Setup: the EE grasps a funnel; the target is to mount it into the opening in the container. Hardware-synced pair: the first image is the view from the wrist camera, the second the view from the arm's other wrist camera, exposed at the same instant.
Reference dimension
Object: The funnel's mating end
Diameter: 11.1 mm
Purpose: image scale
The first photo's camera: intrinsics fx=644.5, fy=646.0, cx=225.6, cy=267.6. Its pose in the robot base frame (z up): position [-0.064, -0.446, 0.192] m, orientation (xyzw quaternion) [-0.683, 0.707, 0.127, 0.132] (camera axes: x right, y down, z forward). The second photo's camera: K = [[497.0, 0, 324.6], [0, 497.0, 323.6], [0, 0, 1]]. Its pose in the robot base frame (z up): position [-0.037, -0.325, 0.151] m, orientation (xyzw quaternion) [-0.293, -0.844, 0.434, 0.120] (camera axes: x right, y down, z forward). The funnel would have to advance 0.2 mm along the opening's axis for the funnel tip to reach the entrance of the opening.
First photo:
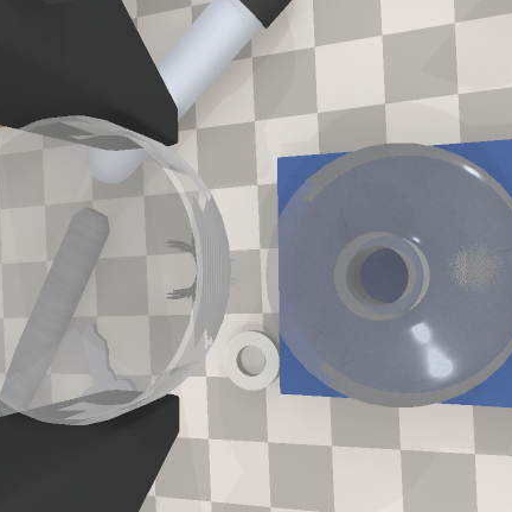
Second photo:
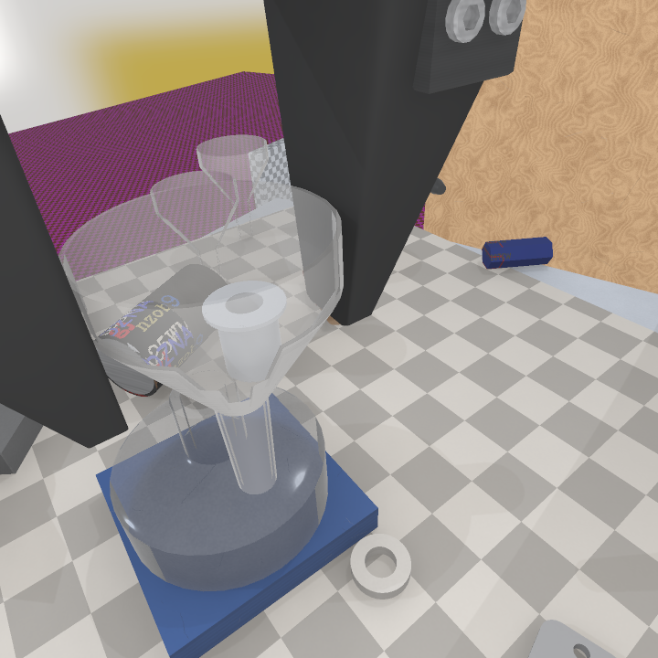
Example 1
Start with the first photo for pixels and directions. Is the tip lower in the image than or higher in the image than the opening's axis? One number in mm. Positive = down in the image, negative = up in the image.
-1.4
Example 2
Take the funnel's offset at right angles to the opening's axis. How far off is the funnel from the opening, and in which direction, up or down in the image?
1.4 mm up
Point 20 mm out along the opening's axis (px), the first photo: (360, 277)
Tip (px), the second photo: (257, 477)
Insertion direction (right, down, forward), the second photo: [0.05, 0.80, 0.59]
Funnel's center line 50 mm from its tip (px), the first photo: (106, 270)
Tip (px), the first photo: (224, 269)
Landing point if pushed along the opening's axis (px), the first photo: (224, 269)
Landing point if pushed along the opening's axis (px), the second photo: (257, 478)
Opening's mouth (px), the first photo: (376, 276)
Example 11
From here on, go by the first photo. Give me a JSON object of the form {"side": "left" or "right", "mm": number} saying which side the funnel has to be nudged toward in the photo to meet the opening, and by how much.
{"side": "right", "mm": 34.0}
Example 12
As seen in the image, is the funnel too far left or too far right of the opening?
Too far left
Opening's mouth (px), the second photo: (203, 392)
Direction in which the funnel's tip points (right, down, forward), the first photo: [0.36, 0.00, 0.93]
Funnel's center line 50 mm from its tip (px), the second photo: (218, 294)
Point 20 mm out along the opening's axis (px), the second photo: (187, 335)
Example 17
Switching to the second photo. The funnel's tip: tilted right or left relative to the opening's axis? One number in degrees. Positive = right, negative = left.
0
